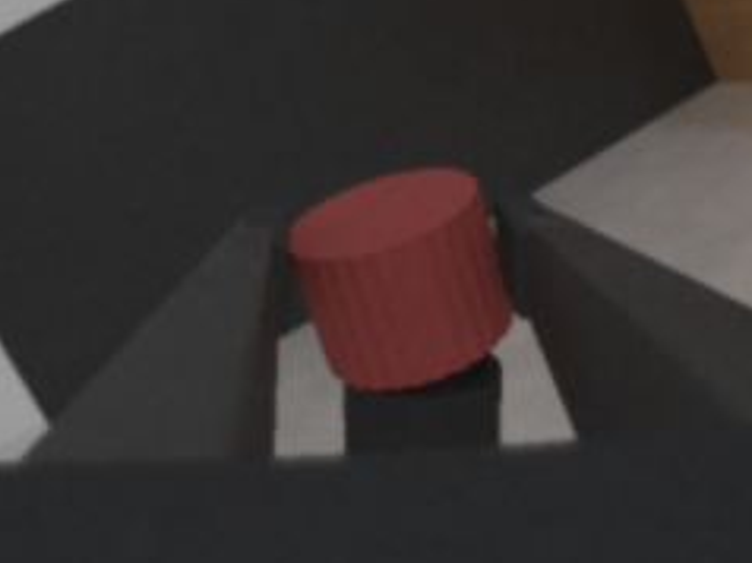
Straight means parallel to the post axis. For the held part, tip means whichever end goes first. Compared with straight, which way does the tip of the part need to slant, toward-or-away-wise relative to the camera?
Toward the camera
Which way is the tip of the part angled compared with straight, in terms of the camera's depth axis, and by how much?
Away from the camera, 7°
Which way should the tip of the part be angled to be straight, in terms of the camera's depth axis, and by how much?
Toward the camera, 7°
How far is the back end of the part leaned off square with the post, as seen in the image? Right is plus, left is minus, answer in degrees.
-15°
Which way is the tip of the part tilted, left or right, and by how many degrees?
Right, 15 degrees
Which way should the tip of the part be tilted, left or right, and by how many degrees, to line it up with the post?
Left, 15 degrees
